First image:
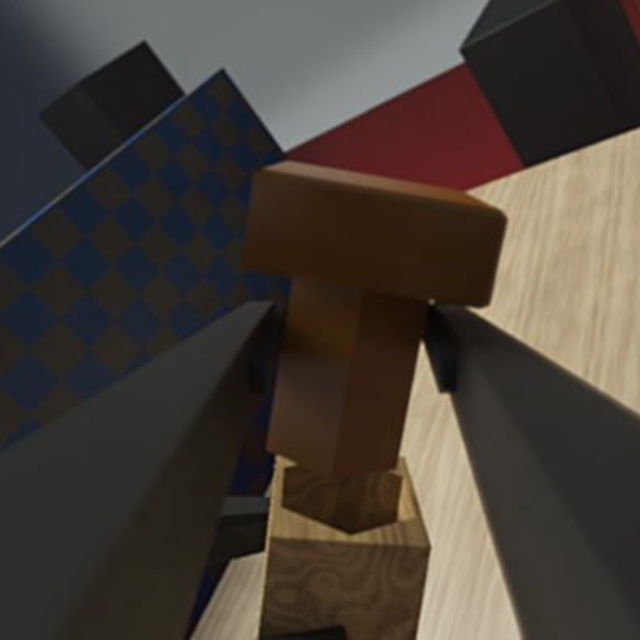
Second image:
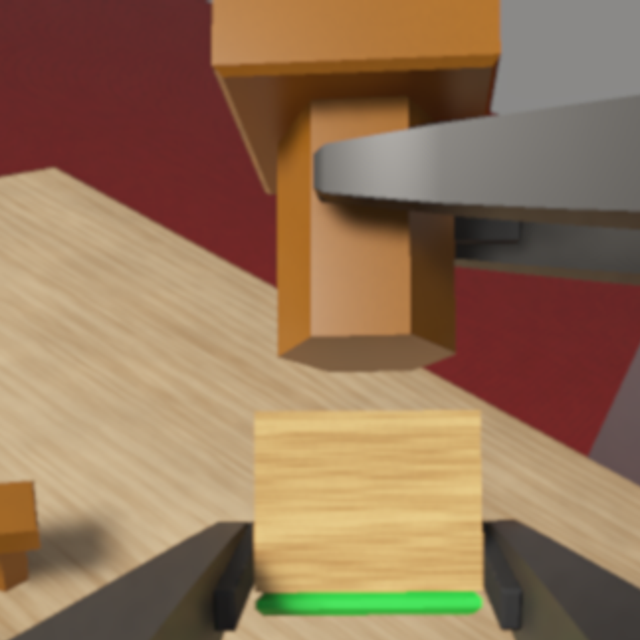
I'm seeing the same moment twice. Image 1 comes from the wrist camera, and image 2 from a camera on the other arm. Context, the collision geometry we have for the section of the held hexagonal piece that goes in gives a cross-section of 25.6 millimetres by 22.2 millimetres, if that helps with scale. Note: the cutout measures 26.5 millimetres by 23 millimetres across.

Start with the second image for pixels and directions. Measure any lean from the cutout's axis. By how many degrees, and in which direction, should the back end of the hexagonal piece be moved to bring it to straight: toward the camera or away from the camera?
2°, toward the camera
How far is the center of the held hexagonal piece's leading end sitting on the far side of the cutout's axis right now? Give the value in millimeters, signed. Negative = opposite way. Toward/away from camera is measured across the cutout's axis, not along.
-3.6
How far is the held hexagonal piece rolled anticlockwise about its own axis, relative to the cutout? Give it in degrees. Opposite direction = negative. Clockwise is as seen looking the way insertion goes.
-4
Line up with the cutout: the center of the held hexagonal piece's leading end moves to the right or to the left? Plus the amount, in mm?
0.0 mm
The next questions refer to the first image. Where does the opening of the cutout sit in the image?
[346, 491]
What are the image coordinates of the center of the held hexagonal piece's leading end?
[332, 442]
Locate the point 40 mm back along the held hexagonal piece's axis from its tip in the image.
[371, 220]
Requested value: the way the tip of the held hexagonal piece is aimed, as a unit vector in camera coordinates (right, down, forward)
[-0.17, 0.97, 0.16]
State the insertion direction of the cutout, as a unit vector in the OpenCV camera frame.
[-0.13, 0.98, 0.17]
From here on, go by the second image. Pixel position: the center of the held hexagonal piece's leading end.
[366, 355]
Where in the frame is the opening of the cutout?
[366, 422]
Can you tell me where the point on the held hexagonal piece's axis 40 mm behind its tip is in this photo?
[364, 87]
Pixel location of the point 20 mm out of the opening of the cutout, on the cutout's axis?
[365, 287]
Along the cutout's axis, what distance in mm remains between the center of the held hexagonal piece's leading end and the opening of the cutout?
9.1 mm
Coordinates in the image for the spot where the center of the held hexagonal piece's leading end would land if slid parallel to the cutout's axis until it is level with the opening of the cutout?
[366, 419]
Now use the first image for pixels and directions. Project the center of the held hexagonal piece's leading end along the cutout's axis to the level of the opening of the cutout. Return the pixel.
[326, 489]
